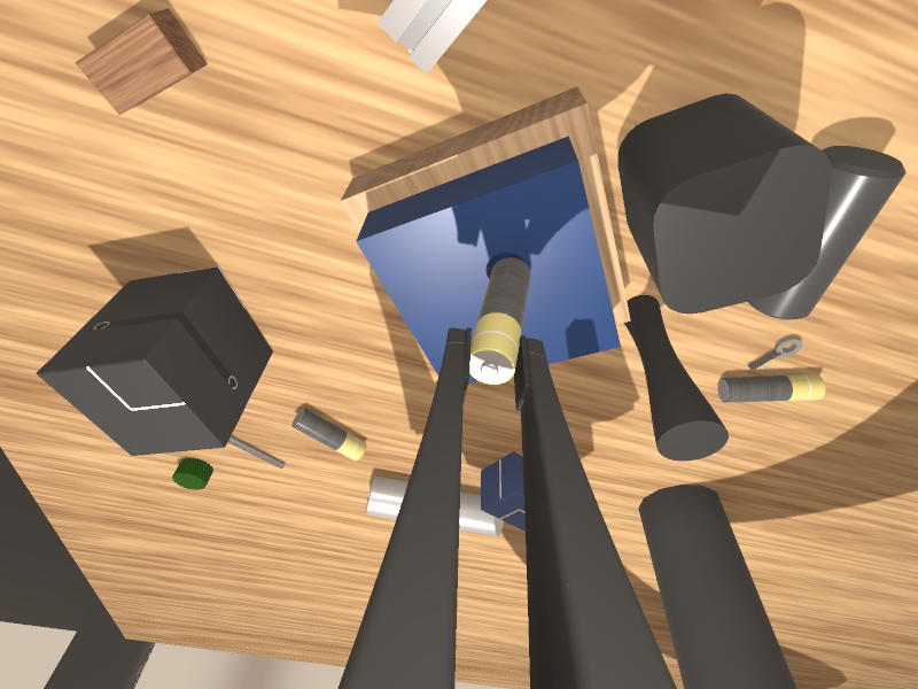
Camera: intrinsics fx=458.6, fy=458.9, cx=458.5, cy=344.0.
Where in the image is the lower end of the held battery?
[511, 273]
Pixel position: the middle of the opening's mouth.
[505, 269]
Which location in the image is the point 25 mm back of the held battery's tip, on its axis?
[502, 315]
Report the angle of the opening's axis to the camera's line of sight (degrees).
33.1
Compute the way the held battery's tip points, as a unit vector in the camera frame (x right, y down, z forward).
[0.21, -0.65, 0.73]
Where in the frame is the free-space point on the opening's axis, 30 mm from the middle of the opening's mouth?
[508, 321]
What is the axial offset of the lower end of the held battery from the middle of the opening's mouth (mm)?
2
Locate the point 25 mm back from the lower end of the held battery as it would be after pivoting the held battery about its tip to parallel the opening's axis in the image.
[514, 316]
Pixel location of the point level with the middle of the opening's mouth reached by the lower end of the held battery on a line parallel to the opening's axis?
[511, 270]
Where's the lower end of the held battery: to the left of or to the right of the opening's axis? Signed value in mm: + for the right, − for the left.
2
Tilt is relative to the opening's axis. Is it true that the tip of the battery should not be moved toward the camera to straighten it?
No
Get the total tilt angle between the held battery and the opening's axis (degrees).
9.4
